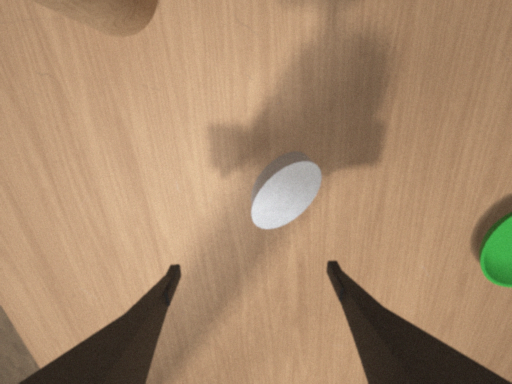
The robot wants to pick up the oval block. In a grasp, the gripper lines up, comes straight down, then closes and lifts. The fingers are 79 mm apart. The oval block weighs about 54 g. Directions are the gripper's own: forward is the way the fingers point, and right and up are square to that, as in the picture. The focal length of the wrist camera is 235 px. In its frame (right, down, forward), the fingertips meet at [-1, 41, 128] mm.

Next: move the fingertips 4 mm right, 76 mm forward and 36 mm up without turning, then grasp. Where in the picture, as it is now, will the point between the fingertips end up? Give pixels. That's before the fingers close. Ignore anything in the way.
[257, 166]

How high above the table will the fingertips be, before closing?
11 mm

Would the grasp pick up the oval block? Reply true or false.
false
